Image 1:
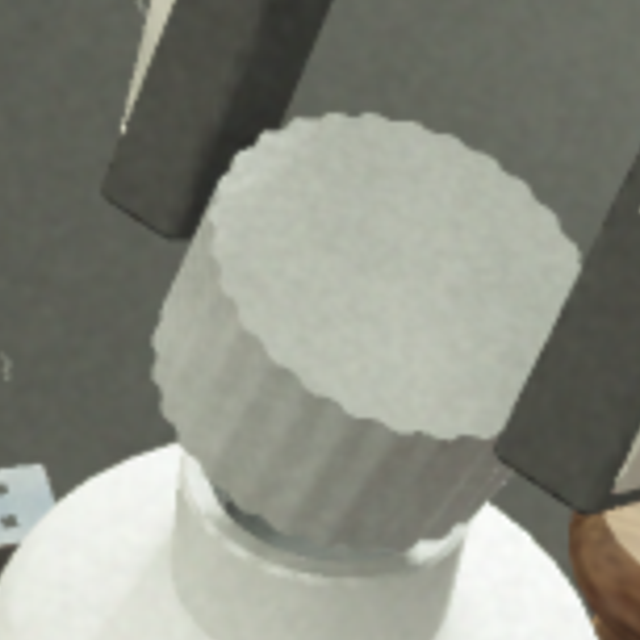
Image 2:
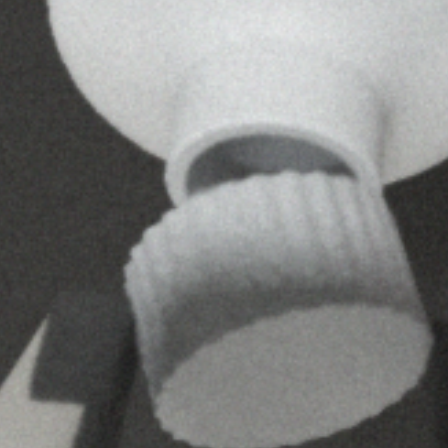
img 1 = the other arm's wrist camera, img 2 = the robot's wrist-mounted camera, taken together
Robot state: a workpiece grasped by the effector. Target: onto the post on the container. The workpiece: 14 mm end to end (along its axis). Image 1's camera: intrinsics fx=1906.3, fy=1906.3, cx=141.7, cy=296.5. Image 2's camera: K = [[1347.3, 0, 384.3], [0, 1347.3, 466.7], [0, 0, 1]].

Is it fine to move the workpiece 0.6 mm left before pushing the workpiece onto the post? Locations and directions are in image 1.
No. That move goes the wrong way. Swing the workpiece's back end 14° left and 11° to the far side, pivoting on its leading end. Move the workpiece 0.6 mm right. Then guide it straight on.
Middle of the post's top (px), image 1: (327, 473)
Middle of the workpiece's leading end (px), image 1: (334, 387)
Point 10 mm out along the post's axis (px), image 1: (345, 369)
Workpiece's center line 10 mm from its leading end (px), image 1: (384, 304)
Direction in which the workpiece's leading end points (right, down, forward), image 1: [-0.26, 0.59, 0.76]
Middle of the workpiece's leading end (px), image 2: (261, 258)
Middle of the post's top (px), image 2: (274, 192)
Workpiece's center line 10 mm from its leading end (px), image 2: (286, 345)
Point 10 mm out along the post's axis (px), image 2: (266, 275)
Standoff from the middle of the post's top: 8.0 mm
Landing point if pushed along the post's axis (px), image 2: (267, 192)
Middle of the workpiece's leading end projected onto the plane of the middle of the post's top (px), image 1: (320, 469)
